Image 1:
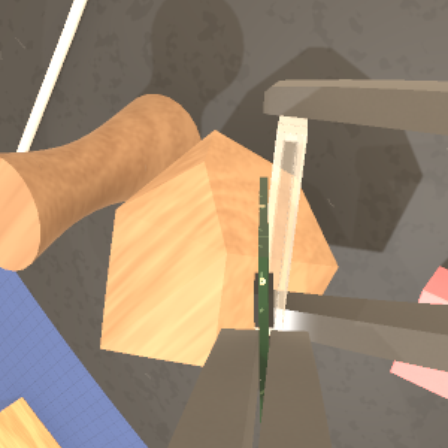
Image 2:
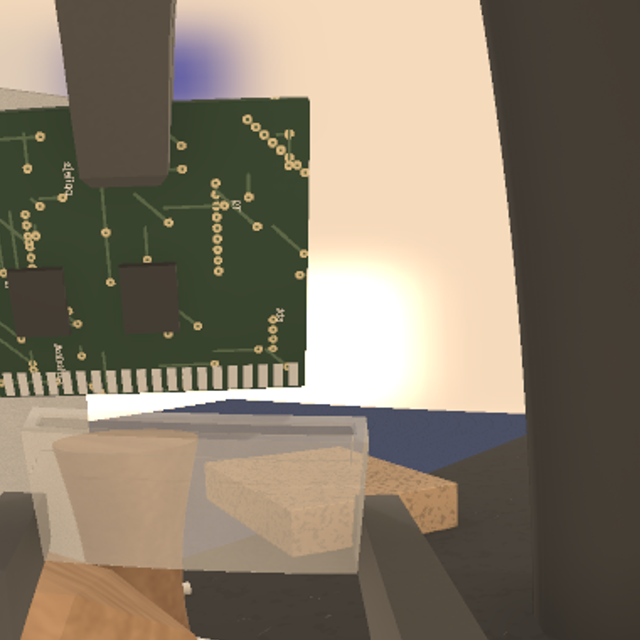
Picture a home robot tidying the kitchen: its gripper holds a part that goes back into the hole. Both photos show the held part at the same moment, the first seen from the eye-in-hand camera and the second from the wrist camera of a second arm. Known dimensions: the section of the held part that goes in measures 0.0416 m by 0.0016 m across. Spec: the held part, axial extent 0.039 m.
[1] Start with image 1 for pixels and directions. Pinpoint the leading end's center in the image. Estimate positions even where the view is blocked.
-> (263, 272)

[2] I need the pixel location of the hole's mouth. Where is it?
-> (279, 240)

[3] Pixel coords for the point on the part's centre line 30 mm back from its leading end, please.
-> (264, 346)

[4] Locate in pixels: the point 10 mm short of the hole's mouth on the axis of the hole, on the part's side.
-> (277, 259)

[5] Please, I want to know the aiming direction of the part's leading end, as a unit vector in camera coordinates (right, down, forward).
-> [-0.08, -0.27, 0.96]

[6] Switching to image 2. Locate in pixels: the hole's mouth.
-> (193, 425)

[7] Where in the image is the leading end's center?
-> (149, 390)

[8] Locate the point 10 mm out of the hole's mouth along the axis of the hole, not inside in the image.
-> (190, 360)

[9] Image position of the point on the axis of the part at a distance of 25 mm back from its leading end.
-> (134, 217)

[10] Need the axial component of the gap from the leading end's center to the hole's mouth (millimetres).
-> 3.8 mm

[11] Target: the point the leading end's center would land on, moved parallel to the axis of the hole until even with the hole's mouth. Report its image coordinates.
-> (151, 414)

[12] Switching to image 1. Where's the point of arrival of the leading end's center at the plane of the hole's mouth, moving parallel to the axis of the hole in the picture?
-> (264, 265)

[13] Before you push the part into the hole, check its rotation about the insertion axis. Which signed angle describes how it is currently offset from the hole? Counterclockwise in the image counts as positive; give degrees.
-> +6.0°

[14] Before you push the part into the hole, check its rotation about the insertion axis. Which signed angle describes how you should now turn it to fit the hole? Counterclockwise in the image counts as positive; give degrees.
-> -6.0°

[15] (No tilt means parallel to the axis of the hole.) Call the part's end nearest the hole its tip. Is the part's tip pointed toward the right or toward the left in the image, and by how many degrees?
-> Toward the left, 3.2°

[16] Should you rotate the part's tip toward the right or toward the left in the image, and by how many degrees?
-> Toward the right, 3.2°

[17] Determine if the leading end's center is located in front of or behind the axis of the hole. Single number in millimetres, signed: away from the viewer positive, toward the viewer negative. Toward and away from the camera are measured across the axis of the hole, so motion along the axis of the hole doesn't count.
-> 6.0

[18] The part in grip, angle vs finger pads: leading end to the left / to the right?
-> Left
